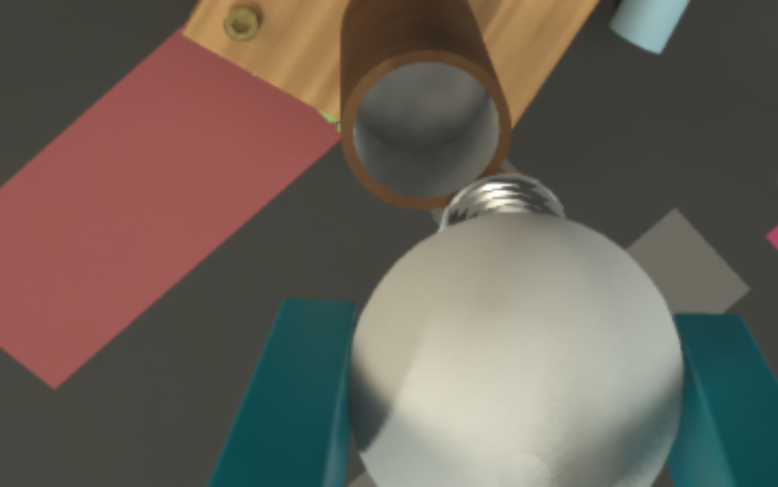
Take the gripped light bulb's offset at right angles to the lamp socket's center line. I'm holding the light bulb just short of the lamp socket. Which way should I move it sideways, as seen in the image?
Left.
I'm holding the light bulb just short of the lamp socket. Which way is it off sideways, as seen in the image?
Right.
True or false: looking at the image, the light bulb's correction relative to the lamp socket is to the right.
False
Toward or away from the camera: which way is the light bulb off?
Away from the camera
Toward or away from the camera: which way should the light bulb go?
Toward the camera
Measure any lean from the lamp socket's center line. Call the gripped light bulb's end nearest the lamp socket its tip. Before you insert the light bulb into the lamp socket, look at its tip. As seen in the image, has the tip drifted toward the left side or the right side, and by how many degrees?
The right side, 5 degrees
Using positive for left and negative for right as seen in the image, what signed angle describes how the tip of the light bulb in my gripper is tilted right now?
-5°
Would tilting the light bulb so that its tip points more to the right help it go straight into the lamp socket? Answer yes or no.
no
